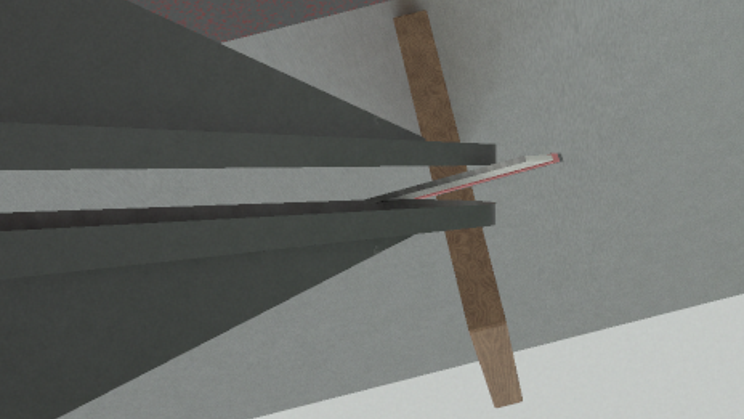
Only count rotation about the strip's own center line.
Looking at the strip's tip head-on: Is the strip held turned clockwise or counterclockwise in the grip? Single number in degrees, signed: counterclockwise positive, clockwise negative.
-15.5
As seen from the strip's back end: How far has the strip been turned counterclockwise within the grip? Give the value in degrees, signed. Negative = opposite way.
15.5
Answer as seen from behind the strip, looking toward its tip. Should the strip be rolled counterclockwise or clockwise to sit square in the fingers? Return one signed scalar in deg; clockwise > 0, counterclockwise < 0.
15.5
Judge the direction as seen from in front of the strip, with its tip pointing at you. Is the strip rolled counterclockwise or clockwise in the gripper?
clockwise
